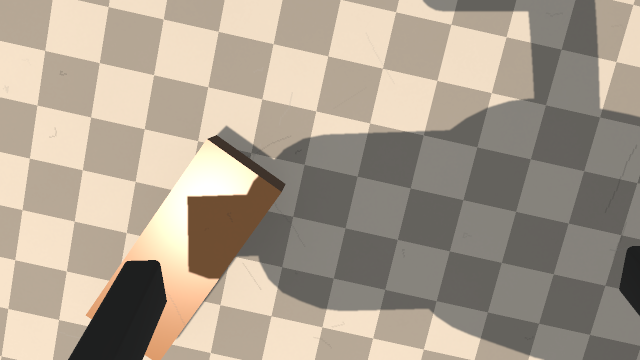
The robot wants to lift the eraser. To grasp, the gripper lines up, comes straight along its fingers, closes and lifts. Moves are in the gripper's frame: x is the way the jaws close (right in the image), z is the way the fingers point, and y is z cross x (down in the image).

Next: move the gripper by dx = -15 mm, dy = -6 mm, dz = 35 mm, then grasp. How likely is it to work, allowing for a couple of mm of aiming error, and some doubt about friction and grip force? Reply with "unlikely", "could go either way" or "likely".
unlikely

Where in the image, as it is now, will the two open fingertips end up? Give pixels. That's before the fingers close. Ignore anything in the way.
[139, 181] and [498, 169]

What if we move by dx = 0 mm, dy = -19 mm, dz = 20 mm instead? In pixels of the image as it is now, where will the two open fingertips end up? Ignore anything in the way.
[175, 154] and [592, 140]
